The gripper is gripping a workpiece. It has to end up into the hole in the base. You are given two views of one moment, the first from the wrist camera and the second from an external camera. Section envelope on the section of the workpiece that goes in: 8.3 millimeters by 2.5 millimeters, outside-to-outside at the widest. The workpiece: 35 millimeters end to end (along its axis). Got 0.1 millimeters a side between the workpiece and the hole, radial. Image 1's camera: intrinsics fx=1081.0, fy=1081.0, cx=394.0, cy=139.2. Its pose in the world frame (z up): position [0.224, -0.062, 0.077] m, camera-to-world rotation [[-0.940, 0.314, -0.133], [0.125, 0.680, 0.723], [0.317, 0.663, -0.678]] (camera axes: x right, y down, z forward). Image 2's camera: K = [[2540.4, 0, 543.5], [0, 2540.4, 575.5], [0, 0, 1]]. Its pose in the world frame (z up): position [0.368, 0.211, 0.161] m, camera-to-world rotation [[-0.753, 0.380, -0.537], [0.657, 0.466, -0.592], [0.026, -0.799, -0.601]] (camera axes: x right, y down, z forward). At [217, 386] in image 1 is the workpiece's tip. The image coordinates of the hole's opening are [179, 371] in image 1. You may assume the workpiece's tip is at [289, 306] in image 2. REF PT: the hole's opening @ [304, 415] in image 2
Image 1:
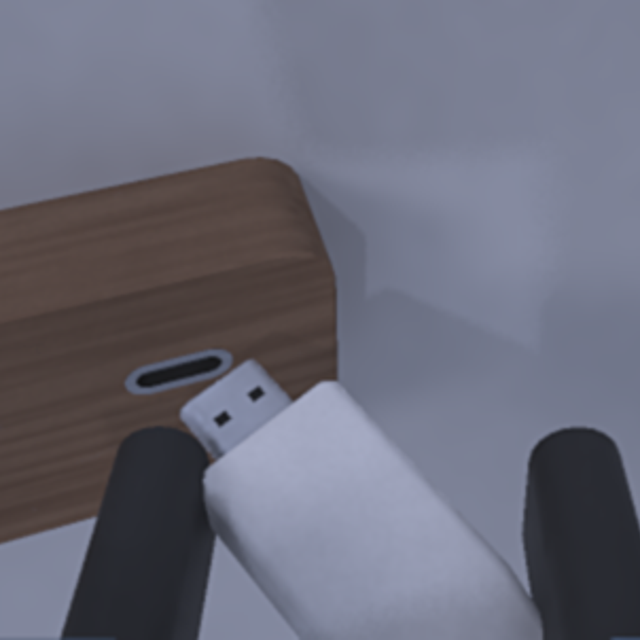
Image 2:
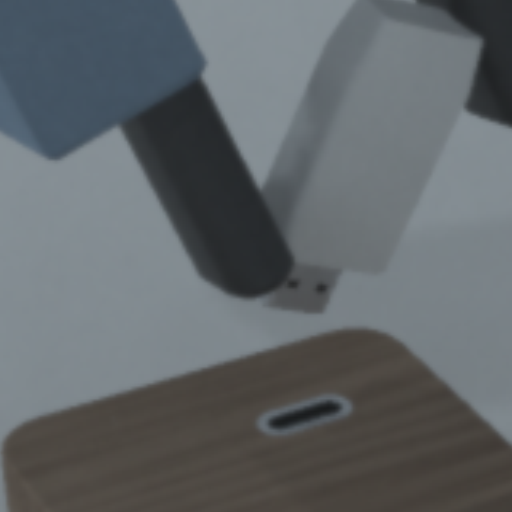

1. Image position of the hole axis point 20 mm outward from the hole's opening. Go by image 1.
[221, 559]
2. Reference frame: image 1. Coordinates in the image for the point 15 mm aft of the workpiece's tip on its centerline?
[326, 512]
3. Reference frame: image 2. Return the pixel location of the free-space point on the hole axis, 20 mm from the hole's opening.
[298, 248]
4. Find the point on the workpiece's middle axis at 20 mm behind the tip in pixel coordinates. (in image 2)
[364, 142]
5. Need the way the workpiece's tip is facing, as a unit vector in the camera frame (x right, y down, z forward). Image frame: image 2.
[-0.43, 0.79, 0.43]
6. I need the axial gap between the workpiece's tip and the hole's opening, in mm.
8.3
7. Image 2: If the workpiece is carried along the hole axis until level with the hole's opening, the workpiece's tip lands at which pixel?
[292, 372]
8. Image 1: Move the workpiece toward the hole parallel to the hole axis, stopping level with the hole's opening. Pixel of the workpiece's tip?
[199, 314]
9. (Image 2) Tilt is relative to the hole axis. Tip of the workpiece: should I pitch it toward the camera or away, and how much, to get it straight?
Away, 6°
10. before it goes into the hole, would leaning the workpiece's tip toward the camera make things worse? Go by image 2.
yes
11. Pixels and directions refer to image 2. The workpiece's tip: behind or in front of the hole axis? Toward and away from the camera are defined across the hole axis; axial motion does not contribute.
behind
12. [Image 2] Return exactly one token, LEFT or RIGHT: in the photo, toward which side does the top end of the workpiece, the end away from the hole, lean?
RIGHT
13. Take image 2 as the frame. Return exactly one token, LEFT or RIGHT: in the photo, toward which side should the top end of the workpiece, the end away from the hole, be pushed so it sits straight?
LEFT
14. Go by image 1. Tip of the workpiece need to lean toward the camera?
No
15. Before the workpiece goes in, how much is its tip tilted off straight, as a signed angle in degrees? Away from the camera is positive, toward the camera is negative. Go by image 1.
-7°
